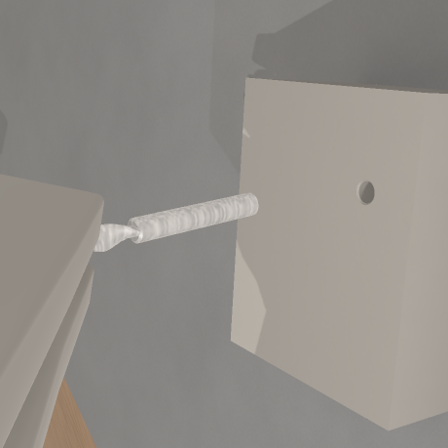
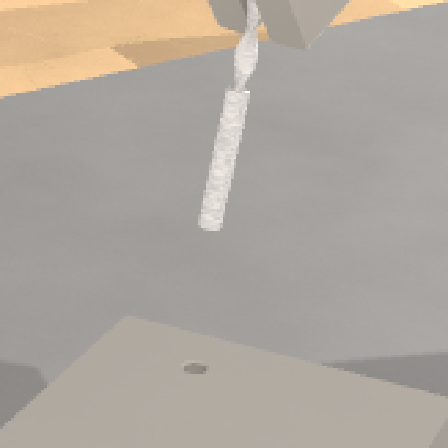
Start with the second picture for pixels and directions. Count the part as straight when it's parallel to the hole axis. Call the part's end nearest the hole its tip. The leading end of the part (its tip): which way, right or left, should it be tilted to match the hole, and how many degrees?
Right, 7.7°

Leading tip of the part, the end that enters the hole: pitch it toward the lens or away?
Away

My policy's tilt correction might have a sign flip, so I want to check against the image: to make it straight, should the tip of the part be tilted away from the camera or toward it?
The tip should be tilted away from the camera.

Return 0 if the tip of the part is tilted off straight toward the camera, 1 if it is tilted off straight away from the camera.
0

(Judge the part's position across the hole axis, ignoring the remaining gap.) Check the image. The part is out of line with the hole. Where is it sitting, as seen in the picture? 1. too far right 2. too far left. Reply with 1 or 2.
1

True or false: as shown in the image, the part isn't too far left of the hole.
True

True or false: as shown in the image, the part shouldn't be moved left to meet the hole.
False
